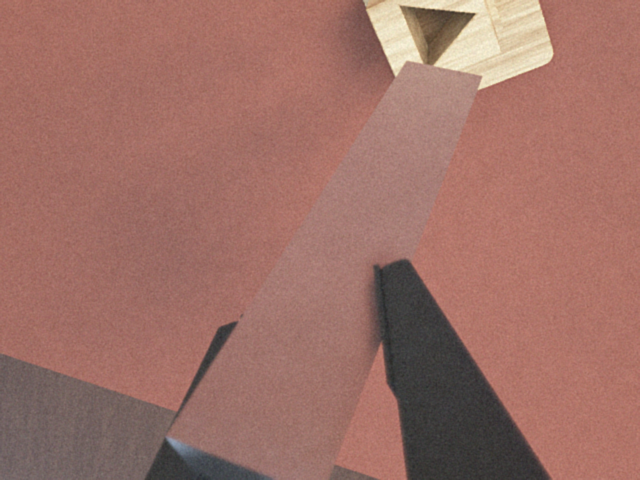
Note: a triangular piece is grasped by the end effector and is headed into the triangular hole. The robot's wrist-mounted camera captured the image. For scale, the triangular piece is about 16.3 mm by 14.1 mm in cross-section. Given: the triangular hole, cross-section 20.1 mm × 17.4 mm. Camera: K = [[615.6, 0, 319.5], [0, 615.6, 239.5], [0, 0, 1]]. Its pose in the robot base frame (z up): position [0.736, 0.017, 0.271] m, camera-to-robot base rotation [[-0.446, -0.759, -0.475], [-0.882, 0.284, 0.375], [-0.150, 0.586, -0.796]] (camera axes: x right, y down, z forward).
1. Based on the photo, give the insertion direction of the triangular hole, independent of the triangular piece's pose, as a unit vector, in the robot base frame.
[0.00, 0.00, -1.00]
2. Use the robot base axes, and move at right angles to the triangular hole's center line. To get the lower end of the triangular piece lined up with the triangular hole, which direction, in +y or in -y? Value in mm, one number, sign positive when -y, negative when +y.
-1.5
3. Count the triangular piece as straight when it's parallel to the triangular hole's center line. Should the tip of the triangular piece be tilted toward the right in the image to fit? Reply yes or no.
no
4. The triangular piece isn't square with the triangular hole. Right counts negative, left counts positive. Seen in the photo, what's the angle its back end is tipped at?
12°
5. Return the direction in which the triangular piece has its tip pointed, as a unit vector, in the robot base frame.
[-0.05, -0.20, -0.98]
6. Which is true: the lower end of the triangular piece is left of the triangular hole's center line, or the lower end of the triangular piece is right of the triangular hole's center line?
right
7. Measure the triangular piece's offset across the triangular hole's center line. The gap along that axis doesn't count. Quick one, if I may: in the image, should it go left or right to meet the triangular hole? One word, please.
left
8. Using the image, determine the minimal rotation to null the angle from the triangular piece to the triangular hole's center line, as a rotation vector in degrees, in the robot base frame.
[12, -3, 0]
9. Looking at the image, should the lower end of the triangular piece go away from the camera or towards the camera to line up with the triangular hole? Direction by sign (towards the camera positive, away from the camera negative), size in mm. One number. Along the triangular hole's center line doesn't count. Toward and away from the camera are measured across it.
-0.6
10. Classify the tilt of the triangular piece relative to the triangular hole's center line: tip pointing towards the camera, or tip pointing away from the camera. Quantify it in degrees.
1 degree towards
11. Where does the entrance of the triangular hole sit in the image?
(433, 32)
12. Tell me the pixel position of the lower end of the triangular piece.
(440, 88)
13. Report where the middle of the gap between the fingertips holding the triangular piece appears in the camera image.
(324, 315)
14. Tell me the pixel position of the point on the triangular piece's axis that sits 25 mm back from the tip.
(412, 144)
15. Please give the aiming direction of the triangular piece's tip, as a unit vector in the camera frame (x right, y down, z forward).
[0.35, -0.59, 0.73]
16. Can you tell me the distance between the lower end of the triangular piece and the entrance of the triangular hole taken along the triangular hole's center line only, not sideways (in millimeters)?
40.3
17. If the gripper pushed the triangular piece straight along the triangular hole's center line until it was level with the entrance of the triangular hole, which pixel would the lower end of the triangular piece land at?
(439, 29)
